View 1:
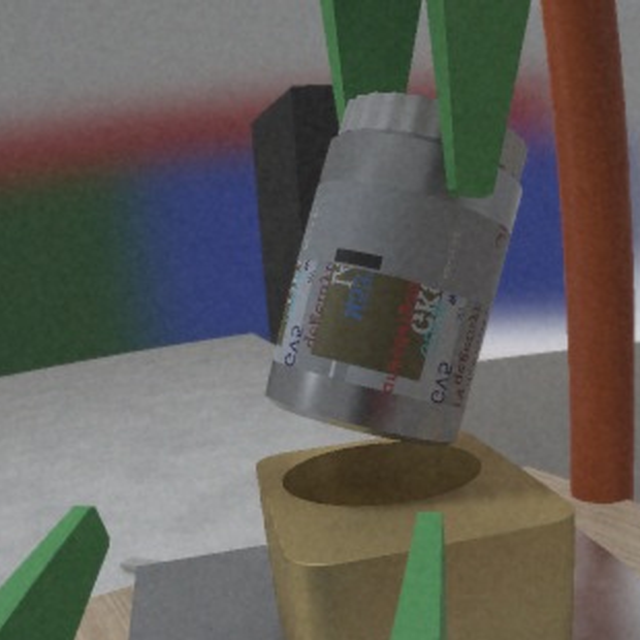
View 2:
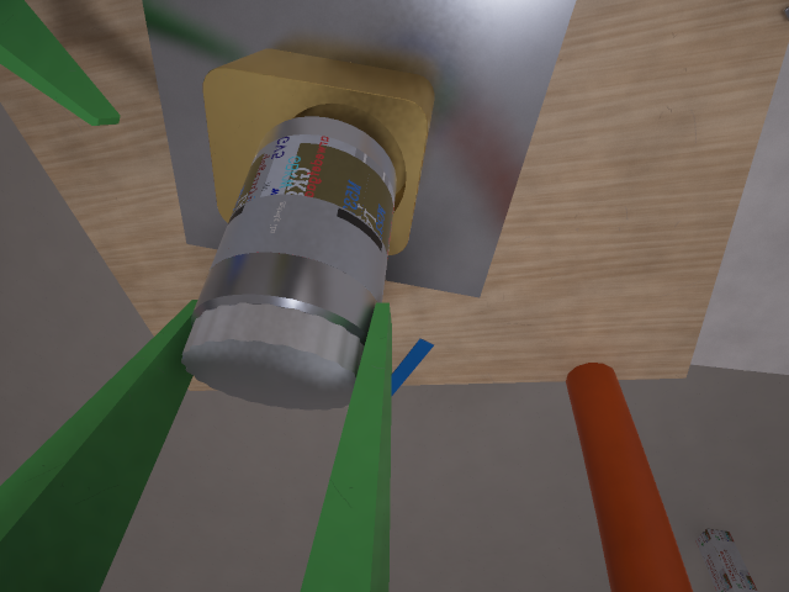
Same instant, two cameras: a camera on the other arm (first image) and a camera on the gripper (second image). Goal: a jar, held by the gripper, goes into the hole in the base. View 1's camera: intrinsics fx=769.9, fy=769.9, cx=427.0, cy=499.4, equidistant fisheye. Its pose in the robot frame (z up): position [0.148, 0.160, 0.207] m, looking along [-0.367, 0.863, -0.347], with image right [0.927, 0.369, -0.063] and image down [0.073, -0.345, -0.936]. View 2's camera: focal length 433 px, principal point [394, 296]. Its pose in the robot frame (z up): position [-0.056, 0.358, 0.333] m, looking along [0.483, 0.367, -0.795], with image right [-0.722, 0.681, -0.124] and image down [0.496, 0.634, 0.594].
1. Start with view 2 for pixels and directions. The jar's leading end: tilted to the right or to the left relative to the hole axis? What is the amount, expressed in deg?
Left, 1°
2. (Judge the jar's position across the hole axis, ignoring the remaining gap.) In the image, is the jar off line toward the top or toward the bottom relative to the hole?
Toward the top
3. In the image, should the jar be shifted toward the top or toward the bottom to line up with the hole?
Toward the bottom
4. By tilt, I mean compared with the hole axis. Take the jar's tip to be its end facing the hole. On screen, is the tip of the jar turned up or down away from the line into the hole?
up
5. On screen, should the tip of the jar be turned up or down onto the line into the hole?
down
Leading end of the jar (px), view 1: [359, 421]
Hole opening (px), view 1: [381, 470]
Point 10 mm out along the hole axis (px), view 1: [379, 441]
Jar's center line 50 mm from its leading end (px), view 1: [397, 272]
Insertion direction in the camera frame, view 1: [0.06, 0.94, 0.35]
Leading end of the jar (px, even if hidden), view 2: [328, 175]
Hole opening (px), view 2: [339, 174]
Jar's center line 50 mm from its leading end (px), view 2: [306, 262]
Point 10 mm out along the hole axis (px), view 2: [335, 182]
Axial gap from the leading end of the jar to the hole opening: 18.1 mm
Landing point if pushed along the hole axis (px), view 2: [337, 161]
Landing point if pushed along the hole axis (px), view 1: [364, 474]
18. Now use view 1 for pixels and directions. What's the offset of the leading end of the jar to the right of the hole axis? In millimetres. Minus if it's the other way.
-5.8
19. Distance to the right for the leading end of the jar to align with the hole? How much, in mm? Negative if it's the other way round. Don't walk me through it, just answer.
+5.8
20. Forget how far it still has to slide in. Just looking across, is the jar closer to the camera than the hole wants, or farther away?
closer
